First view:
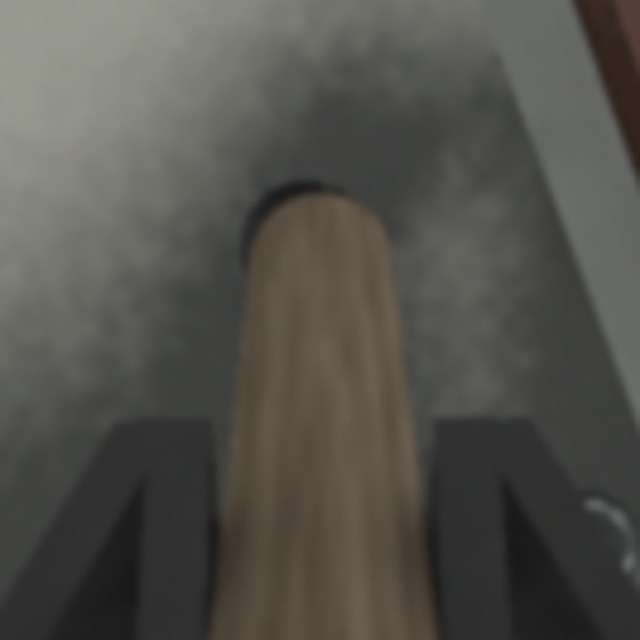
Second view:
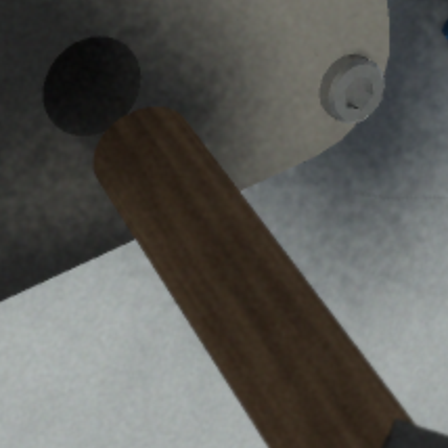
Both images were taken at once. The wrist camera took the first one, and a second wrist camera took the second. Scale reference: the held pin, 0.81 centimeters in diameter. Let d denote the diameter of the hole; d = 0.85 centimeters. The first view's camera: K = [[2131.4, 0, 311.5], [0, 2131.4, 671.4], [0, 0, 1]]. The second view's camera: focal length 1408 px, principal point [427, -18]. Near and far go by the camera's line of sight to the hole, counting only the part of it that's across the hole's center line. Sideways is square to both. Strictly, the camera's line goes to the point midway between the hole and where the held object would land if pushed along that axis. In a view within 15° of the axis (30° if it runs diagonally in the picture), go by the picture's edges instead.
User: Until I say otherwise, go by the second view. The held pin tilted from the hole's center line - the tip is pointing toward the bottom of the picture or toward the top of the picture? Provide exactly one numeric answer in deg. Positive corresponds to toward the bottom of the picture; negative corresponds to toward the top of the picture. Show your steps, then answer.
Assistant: Tip at [142, 150]
30 mm back along its center line: [326, 415]
If it were straight, that would be at [364, 319]
The difference has a component of 101.6 px toward the bottom of the picture
At about 16.65 px/mm, that's 101.6 / 16.65 = 6.1 mm
Its tail end leans asin(6.1 / 30) = 12° that way, so its tip points toward the top of the picture
Final answer: -12
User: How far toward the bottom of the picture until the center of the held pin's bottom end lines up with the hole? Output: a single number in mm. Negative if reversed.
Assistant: -1.7
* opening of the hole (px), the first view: [307, 250]
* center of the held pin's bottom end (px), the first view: [321, 265]
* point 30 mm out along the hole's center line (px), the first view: [163, 396]
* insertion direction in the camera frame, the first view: [0.23, -0.41, 0.88]
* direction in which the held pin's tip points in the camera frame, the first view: [0.00, -0.44, 0.90]
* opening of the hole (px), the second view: [92, 86]
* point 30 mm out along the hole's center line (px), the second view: [290, 230]
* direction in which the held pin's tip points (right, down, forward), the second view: [-0.53, -0.47, 0.71]
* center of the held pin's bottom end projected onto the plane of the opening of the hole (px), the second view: [99, 117]
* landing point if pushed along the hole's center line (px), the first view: [350, 234]
